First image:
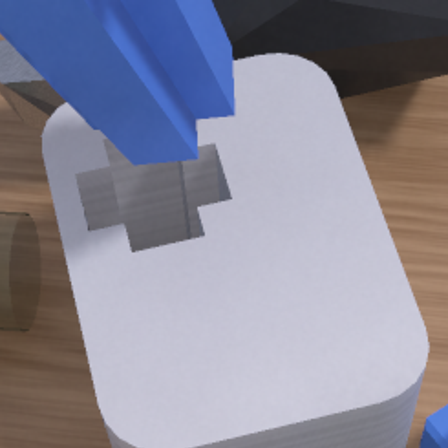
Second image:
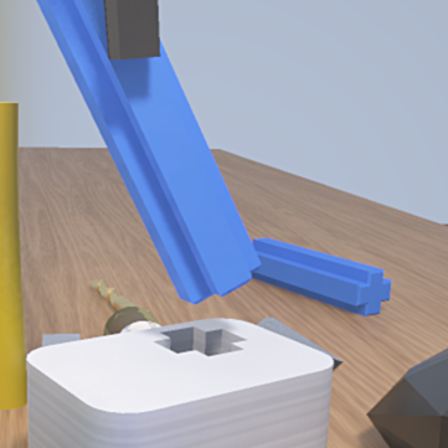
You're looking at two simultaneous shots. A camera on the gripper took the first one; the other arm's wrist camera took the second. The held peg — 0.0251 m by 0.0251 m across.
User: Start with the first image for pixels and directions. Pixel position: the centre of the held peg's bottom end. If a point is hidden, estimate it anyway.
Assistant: [163, 91]

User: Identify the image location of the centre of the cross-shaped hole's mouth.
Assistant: [152, 186]

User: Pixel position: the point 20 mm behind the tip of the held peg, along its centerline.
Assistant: [134, 48]

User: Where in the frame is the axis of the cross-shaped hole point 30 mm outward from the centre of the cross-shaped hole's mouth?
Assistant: [132, 64]

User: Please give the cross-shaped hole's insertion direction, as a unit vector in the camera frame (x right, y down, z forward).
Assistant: [0.04, 0.40, 0.92]

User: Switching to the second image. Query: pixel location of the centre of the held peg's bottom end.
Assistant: [222, 285]

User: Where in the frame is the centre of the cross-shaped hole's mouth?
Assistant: [200, 340]

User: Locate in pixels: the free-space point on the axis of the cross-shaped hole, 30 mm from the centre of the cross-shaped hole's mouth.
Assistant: [203, 248]

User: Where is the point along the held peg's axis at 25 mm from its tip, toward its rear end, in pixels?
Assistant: [188, 212]

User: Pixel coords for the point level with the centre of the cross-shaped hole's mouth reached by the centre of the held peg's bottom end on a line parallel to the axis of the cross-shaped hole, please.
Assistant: [219, 343]

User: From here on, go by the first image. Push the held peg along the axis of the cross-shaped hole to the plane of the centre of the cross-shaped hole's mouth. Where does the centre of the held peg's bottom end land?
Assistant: [173, 165]

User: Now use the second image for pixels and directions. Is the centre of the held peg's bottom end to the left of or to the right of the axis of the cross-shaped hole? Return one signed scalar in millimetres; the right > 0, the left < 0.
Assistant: 6.0

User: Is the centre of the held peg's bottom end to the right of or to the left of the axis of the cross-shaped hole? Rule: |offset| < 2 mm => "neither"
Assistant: Right

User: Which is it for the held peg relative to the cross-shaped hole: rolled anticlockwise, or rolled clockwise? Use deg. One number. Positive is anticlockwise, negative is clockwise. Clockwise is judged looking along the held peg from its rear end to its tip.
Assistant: -14

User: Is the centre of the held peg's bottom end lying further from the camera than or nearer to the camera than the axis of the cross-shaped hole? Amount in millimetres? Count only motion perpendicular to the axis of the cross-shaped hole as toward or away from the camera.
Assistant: 1.6 mm nearer

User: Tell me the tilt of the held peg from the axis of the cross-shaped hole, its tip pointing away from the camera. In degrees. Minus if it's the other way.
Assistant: 3

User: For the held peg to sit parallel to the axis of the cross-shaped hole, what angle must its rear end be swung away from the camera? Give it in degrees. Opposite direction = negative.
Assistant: 3

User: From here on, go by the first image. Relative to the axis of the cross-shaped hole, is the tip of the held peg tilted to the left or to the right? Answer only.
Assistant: Right
